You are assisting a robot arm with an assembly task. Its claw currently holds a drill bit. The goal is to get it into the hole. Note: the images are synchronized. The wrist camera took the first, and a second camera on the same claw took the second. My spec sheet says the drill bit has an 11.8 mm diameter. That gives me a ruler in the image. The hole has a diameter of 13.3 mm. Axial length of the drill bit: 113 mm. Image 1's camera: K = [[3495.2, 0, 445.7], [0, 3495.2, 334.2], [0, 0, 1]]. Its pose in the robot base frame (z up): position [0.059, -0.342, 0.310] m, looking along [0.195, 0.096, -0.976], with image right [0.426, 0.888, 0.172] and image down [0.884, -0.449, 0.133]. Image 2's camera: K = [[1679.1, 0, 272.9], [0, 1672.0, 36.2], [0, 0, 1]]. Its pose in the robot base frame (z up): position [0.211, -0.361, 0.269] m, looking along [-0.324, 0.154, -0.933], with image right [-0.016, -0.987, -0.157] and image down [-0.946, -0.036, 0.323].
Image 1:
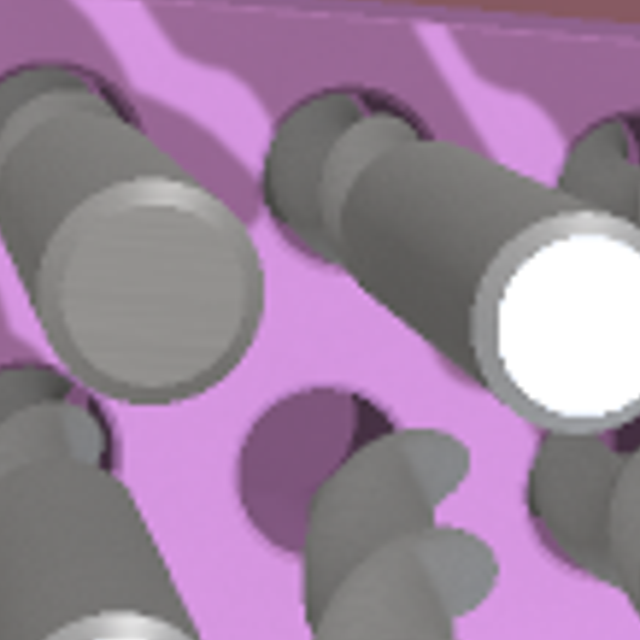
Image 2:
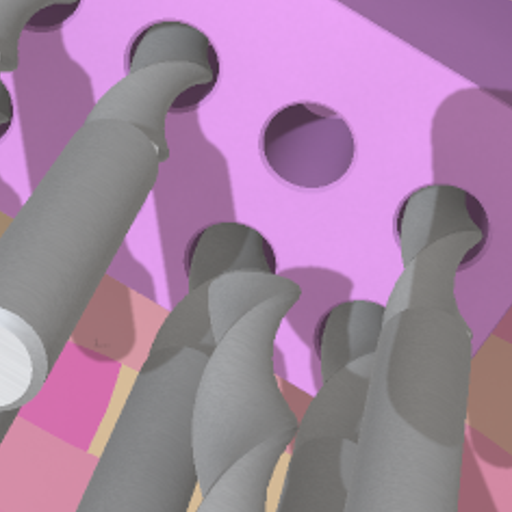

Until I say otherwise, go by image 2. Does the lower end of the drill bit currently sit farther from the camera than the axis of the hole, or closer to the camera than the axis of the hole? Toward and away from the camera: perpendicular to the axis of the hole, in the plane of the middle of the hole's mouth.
Farther
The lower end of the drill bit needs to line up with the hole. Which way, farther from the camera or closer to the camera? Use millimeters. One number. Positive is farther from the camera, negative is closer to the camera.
-5.3
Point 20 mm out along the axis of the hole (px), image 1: (362,523)
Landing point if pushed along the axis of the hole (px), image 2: (295,178)
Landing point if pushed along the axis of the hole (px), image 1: (317,406)
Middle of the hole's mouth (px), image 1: (323,474)
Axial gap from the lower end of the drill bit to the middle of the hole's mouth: 35.1 mm
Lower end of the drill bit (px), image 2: (255,290)
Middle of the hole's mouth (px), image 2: (308,147)
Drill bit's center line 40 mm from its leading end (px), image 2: (241,481)
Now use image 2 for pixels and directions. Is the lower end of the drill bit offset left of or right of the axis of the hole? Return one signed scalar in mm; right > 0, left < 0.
-0.2
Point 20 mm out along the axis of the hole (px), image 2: (287,205)
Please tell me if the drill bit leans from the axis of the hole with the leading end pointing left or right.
Left
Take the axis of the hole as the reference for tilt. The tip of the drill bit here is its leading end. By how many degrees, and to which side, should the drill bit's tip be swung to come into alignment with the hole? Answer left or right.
8 degrees, right
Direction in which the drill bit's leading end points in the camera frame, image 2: [0.02, -0.35, 0.93]
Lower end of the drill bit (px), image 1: (389,486)
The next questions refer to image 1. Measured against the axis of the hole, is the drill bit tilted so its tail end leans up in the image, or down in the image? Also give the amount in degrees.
Down, 2°
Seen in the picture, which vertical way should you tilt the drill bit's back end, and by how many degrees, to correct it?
Up, 2°
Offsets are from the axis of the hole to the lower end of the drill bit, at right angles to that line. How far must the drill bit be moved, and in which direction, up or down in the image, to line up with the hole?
5.3 mm down
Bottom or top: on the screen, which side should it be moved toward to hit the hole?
bottom
